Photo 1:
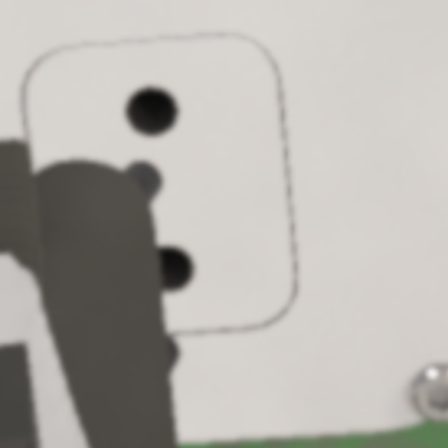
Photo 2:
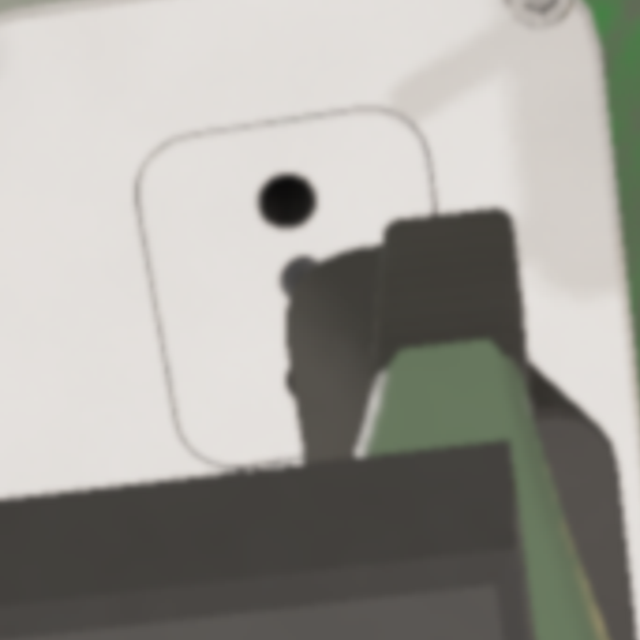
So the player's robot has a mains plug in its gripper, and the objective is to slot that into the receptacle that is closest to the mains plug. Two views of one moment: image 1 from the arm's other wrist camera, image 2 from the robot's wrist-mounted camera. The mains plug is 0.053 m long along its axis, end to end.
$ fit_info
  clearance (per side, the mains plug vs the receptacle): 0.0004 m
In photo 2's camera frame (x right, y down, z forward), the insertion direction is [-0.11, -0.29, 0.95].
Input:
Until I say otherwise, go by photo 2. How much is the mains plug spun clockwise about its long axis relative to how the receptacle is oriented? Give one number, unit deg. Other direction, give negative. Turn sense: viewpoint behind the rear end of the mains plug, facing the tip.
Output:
0.0
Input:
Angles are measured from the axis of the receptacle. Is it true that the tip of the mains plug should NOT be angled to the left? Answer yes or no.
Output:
yes
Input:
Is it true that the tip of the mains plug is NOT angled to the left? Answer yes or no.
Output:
no
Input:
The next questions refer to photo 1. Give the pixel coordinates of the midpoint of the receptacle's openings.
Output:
[160, 191]
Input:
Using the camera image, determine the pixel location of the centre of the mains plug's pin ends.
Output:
[153, 264]
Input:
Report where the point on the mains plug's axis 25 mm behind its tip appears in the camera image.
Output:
[75, 374]
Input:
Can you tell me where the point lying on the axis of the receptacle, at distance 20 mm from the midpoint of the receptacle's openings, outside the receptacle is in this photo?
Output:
[156, 265]
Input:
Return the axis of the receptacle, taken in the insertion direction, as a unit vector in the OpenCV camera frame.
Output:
[0.10, -0.30, 0.95]
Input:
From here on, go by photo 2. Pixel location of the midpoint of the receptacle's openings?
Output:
[301, 291]
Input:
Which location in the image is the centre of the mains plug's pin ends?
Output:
[315, 373]
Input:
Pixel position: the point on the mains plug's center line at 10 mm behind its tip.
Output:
[351, 415]
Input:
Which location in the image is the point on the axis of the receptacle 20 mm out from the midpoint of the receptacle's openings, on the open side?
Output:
[312, 374]
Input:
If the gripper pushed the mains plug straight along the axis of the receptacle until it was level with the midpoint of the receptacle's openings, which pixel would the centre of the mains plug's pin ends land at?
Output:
[304, 290]
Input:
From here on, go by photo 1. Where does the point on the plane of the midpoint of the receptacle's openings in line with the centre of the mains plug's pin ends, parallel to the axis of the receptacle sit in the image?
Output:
[157, 191]
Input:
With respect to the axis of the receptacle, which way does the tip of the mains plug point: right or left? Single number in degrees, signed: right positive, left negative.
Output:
15.0
